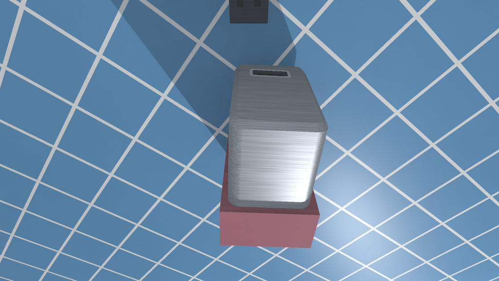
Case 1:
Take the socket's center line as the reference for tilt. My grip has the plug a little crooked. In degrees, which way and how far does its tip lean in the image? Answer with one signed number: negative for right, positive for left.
-3°

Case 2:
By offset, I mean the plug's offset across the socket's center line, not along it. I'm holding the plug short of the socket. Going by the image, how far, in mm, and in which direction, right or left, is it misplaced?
8 mm, left

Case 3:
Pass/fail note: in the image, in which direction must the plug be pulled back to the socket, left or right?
Right

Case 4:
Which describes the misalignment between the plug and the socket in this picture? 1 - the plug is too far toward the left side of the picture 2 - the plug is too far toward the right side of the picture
1
